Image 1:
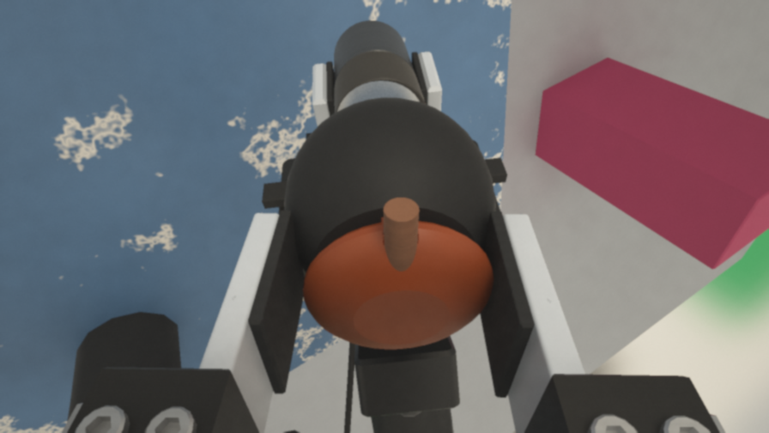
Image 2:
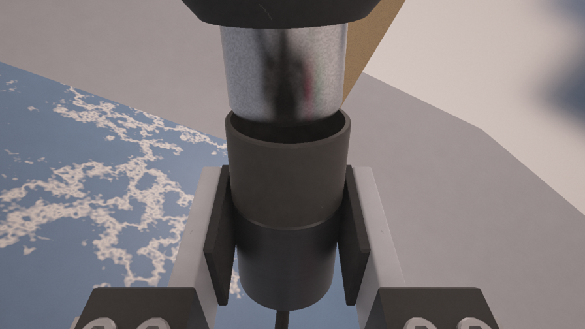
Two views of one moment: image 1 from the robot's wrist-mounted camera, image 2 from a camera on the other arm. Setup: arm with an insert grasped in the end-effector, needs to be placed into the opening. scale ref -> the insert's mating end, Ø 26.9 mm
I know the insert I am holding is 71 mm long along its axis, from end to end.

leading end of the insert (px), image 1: (379, 119)
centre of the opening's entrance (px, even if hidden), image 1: (381, 123)
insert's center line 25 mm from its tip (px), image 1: (385, 169)
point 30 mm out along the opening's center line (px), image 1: (391, 180)
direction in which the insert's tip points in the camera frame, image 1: [-0.05, -0.68, 0.73]
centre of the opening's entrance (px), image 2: (287, 116)
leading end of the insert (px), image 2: (285, 103)
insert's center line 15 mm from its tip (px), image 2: (284, 38)
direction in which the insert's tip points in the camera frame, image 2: [0.02, 0.85, 0.53]
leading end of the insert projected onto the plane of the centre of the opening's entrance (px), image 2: (285, 112)
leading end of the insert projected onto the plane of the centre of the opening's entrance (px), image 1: (379, 115)
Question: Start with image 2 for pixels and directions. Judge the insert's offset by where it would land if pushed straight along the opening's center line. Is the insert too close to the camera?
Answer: No.
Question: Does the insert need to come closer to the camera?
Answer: Yes.
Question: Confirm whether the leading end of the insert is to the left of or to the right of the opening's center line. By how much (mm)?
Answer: 0.6 mm left
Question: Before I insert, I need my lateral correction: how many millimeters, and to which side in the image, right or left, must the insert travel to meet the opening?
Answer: 0.6 mm, right
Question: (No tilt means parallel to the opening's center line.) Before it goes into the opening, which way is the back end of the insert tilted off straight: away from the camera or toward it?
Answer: The back end is tilted 2° toward the camera.
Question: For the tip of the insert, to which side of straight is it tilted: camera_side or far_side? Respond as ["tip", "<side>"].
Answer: ["tip", "far_side"]
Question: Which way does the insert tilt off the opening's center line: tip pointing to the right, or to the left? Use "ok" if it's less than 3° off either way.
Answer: ok
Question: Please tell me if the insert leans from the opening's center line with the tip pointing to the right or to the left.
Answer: right
